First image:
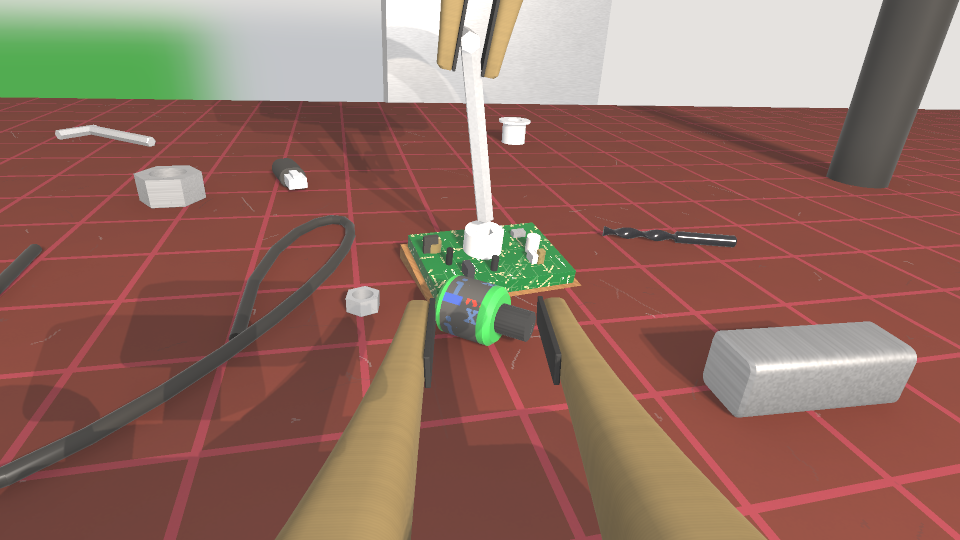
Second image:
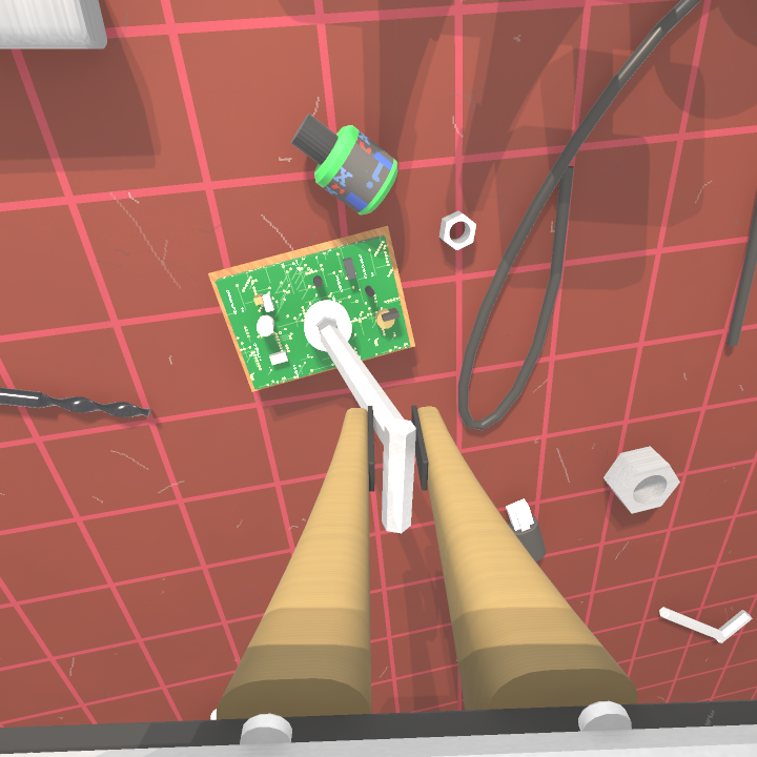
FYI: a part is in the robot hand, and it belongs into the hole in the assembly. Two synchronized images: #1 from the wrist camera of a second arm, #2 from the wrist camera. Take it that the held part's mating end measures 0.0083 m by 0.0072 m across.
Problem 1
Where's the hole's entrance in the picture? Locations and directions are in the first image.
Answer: [484, 229]
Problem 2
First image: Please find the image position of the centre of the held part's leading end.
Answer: [485, 219]
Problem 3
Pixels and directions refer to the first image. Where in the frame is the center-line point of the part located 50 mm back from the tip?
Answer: [475, 112]
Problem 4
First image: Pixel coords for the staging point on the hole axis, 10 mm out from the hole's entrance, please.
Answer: [486, 210]
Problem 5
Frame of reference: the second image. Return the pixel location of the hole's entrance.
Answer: [328, 329]
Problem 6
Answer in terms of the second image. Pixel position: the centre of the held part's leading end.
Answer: [329, 334]
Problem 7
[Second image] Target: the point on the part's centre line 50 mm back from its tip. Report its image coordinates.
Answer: [367, 392]
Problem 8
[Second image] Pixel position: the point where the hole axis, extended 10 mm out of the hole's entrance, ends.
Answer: [329, 336]
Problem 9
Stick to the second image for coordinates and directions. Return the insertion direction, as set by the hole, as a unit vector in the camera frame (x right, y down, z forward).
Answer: [-0.15, -0.35, 0.92]
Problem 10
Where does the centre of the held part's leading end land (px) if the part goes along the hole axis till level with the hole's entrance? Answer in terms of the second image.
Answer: [328, 331]
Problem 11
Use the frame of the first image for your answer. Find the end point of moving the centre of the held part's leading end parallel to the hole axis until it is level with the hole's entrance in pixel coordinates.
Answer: [484, 228]
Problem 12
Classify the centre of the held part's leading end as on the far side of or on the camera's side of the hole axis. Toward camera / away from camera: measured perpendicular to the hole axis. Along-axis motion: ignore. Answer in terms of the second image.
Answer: Far side
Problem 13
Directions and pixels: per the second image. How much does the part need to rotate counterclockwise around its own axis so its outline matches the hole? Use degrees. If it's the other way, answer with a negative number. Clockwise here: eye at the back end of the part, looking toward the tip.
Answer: 14
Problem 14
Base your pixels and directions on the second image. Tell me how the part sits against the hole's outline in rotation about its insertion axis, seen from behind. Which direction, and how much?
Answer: Clockwise, 14 degrees
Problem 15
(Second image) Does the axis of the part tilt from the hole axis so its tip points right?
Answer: No
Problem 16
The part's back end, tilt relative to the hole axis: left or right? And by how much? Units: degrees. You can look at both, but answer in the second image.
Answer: Right, 9°
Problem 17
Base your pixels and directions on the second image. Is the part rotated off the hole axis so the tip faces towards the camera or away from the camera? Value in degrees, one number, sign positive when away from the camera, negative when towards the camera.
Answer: -7
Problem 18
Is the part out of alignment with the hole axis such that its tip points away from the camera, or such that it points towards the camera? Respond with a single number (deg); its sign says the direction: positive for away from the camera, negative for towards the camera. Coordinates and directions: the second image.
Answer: -7
